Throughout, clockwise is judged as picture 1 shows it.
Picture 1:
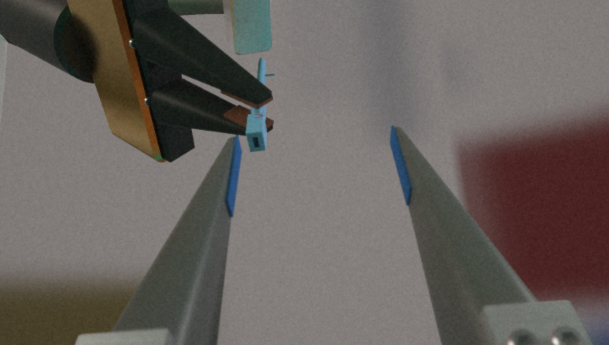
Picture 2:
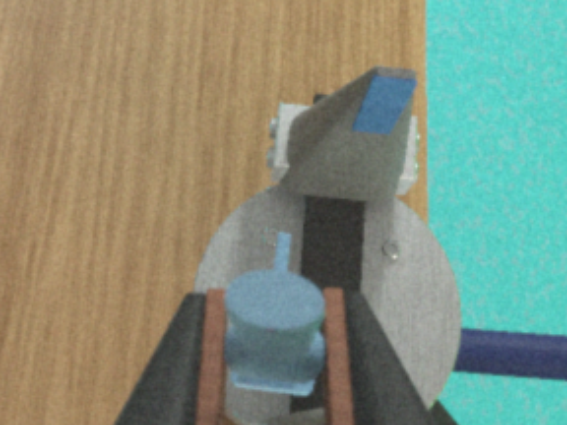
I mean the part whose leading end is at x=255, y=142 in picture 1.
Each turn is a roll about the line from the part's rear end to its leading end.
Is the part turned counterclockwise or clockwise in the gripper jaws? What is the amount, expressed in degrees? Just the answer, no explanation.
Counterclockwise, 6.7 deg
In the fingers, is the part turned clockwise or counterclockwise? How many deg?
Counterclockwise, 6.7 deg
